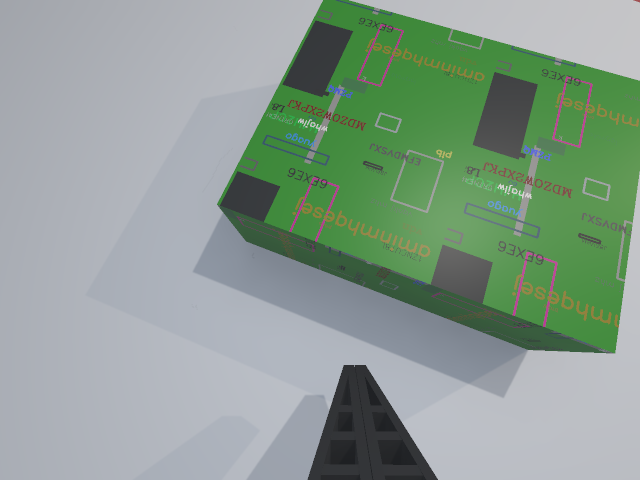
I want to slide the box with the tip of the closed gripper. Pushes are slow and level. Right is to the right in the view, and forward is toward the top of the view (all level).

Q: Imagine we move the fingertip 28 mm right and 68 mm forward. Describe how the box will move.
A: It slides along with almost no turn.

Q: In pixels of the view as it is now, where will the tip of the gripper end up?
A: (418, 195)

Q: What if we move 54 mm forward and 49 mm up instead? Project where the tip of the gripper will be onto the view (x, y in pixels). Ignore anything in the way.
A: (364, 165)

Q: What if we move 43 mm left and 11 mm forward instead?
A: (233, 344)
